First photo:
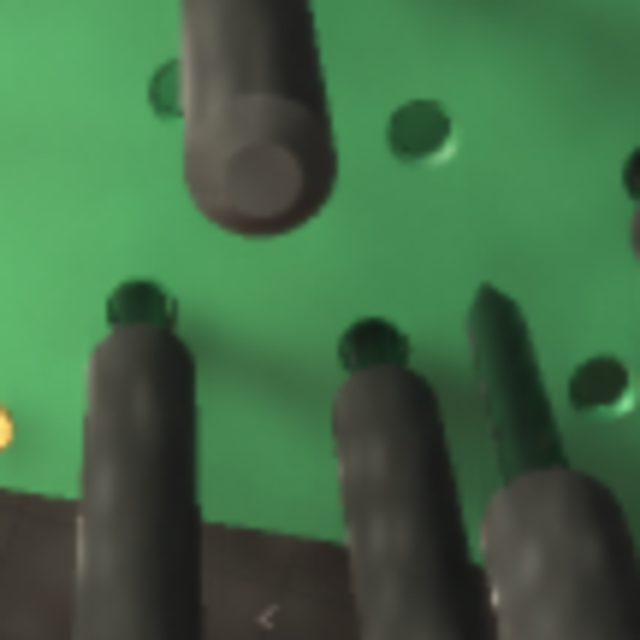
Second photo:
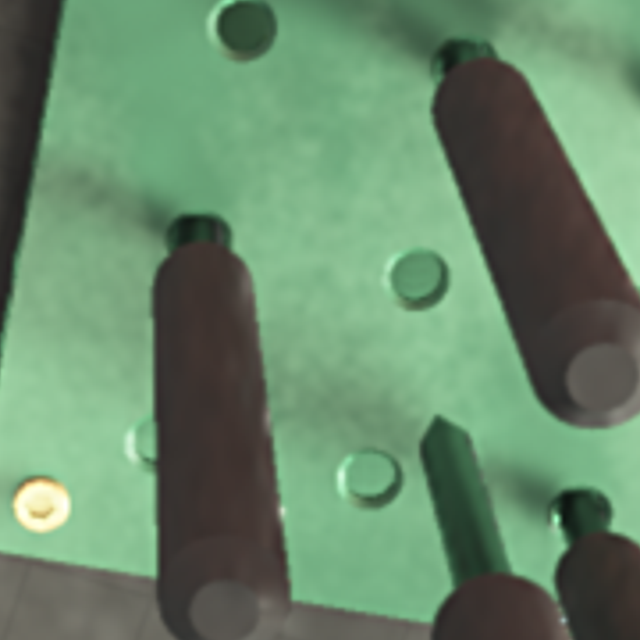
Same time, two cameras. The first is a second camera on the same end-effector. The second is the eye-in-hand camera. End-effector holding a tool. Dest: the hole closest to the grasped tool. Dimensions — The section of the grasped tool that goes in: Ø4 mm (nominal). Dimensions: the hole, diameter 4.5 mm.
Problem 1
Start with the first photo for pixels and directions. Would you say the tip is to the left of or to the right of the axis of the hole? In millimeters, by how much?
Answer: 1.4 mm right

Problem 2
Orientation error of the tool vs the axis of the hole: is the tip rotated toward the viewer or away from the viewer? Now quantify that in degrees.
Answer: 1° toward

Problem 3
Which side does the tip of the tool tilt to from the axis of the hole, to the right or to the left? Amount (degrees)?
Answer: 0°
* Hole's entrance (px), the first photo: (423, 133)
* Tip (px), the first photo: (484, 285)
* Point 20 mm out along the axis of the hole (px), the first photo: (448, 228)
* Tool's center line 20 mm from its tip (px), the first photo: (520, 415)
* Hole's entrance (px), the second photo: (416, 279)
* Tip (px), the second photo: (437, 417)
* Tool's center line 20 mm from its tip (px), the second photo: (469, 531)
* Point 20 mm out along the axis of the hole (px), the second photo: (442, 367)
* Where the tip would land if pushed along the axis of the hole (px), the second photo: (398, 278)
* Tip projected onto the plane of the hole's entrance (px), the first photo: (443, 135)

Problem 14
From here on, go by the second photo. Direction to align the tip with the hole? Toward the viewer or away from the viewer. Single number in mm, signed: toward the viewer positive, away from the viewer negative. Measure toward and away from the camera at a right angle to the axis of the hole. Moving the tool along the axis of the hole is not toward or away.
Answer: -0.5
